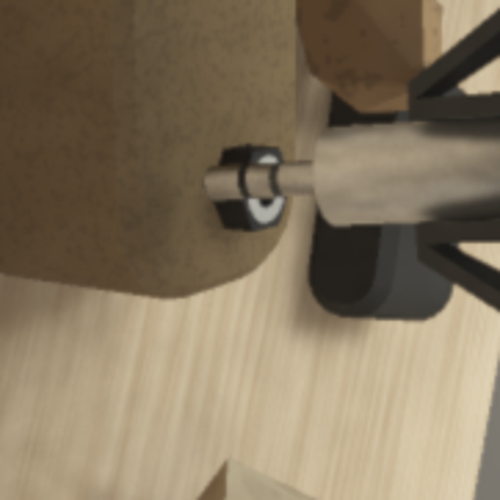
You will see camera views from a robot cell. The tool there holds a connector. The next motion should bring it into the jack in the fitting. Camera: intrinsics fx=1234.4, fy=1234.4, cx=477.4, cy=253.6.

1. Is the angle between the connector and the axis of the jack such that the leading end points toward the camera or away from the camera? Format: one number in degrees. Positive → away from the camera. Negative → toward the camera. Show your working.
If it were straight, the connector would be seen about 55° from end-on
It's seen about 60° from end-on
Its tail end leans 60 - 55 = 5° away from the camera, so its leading end points toward the camera
=> -5
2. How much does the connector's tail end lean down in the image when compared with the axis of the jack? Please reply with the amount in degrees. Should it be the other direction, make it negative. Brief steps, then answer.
Leading end at [209, 183]
30 mm back along its center line: [488, 168]
If it were straight, that would be at [478, 212]
The difference has a component of 45.4 px up in the image
At about 10.67 px/mm, that's 45.4 / 10.67 = 4.3 mm
Its tail end leans asin(4.3 / 30) = 8° that way, so its leading end points down in the image
=> -8
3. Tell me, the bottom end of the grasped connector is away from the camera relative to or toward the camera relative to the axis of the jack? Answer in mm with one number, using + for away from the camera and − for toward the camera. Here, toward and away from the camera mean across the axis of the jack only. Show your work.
Leading end at [209, 183], jack at [266, 189]
Gap along the axis ≈ 0.3 mm
Pushed straight in, it lands at [206, 183]
Its miss has a component of 60.6 px toward the camera
Scale that way ≈ 5.29 px/mm
Offset = 60.6 / 5.29 = 11.5 mm
=> -11.5
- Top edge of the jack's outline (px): [268, 170]
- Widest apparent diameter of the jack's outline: 38 px
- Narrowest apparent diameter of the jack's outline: 20 px
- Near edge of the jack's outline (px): [256, 188]
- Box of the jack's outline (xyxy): [256, 170, 277, 208]
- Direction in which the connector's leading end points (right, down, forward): [-0.95, 0.03, 0.31]
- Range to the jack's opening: 13.9 cm
